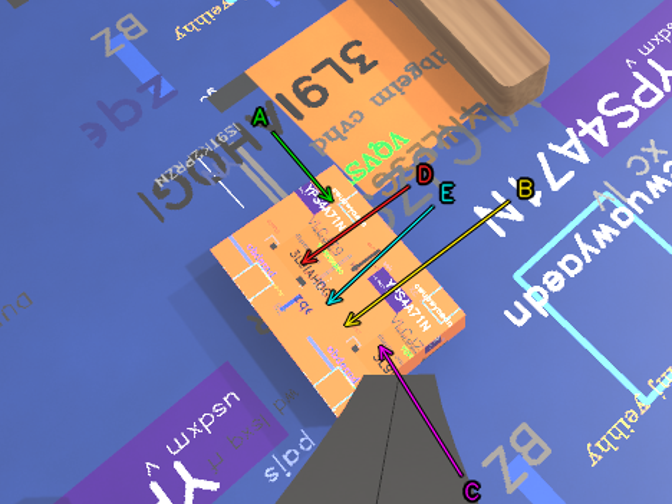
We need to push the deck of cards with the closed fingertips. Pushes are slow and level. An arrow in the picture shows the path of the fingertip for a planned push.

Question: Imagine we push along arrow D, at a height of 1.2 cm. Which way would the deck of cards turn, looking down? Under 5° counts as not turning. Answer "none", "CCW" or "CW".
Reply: CCW
